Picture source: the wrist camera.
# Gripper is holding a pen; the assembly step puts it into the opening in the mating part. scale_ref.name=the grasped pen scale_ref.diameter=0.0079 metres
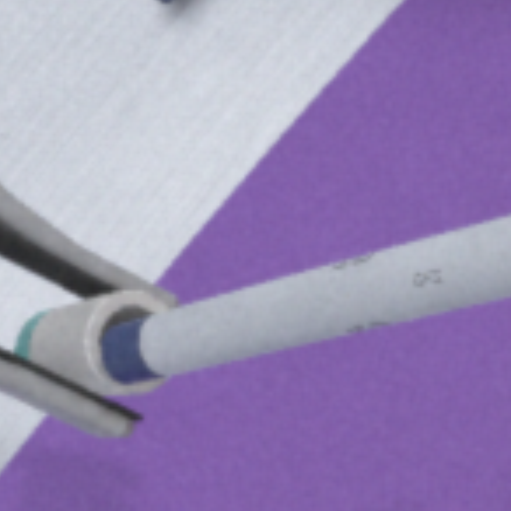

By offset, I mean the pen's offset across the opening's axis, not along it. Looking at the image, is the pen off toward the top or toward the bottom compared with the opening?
It's off toward the bottom of the image.
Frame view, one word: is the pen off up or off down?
down
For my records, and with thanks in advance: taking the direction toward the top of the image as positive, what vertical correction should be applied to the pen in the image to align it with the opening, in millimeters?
+1.5 mm
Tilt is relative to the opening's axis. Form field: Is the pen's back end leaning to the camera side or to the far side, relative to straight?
The back end leans 20° to the far side.
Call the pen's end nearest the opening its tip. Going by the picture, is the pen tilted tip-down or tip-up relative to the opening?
tip-down
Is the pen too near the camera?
Yes
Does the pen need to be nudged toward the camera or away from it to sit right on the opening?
Away from it
